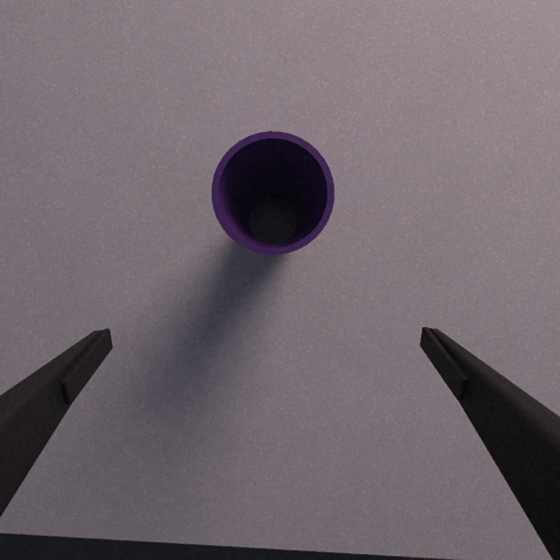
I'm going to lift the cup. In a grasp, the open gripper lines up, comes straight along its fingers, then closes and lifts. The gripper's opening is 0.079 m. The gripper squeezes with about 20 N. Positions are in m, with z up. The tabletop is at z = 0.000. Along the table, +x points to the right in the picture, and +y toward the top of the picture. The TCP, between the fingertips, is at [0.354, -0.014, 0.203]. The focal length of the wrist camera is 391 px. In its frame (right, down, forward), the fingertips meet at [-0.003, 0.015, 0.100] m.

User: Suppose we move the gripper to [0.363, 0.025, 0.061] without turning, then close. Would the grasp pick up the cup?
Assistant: No.
